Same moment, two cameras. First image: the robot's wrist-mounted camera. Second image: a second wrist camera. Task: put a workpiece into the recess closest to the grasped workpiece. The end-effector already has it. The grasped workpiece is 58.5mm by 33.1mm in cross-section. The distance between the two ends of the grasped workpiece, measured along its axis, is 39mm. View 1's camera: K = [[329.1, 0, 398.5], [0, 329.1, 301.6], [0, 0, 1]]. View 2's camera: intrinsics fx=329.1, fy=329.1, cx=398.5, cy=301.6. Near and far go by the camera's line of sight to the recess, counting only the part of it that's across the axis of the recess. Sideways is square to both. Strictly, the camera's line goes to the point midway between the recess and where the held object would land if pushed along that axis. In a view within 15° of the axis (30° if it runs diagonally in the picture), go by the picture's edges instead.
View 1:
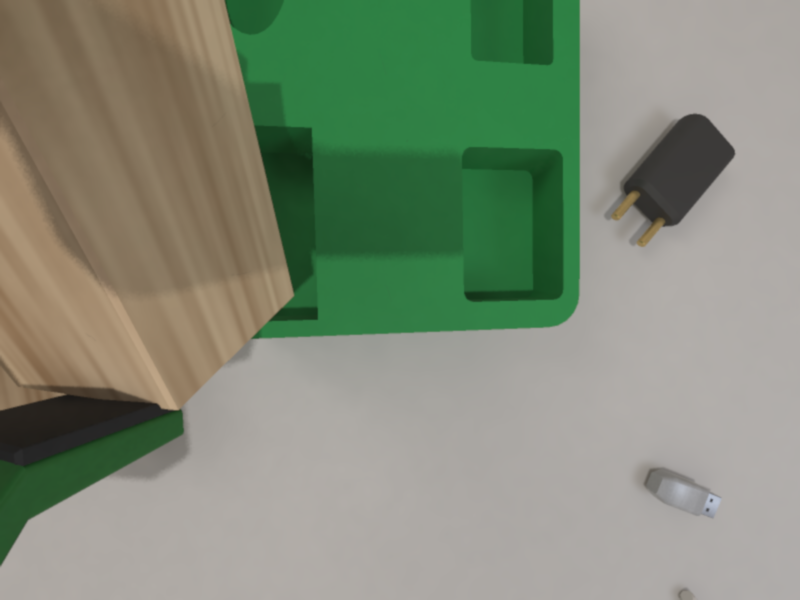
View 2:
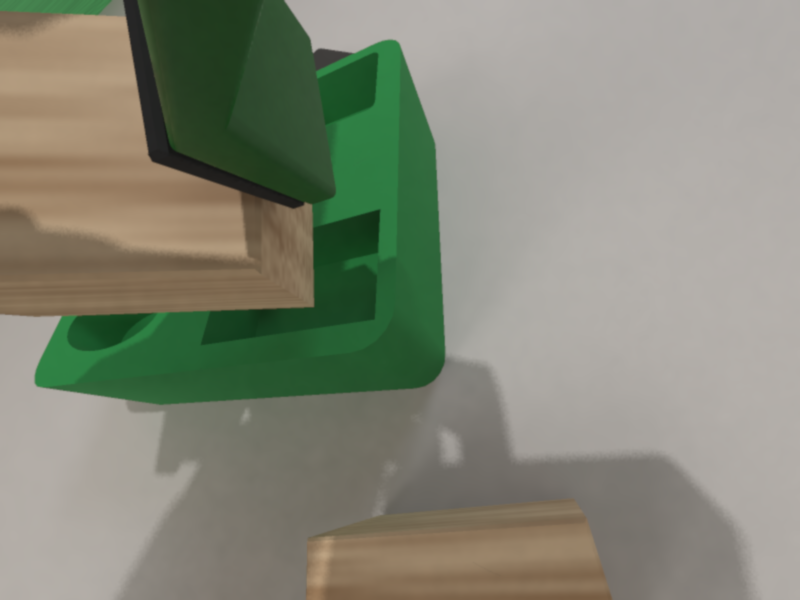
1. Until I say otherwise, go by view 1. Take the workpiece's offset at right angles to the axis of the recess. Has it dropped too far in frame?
No
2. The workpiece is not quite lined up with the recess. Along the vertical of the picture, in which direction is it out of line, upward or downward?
Upward
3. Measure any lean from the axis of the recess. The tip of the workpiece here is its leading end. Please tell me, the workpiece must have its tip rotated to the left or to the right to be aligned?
To the left.
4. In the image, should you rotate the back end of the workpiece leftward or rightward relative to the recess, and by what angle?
Rightward, 18°
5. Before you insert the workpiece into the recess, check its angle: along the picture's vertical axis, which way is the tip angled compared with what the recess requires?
Up
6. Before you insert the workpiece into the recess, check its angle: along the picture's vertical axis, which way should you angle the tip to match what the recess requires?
Down
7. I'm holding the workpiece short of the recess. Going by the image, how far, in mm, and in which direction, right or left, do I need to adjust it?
3.8 mm, right
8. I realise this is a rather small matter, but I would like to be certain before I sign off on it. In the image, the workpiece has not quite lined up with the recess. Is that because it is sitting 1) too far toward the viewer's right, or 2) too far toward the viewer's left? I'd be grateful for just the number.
2
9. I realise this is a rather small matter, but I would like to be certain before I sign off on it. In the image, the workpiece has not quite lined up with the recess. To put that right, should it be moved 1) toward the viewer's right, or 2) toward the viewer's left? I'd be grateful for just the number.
1
